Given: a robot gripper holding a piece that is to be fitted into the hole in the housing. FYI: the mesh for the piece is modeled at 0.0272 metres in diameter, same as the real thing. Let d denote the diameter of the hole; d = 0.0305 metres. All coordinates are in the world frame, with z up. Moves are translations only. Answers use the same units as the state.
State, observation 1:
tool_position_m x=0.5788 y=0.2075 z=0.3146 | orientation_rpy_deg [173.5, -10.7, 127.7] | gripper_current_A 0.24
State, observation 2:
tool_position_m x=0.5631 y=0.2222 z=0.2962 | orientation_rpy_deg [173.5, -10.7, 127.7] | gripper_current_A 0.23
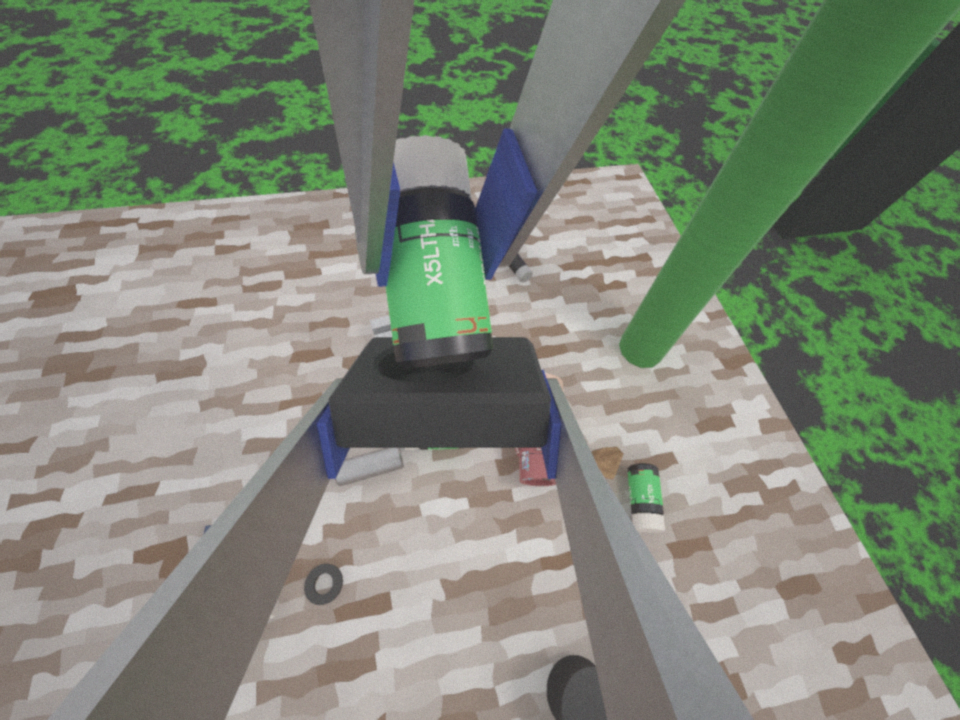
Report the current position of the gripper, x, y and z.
x=0.5631 y=0.2222 z=0.2962

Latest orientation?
[173.5, -10.7, 127.7]
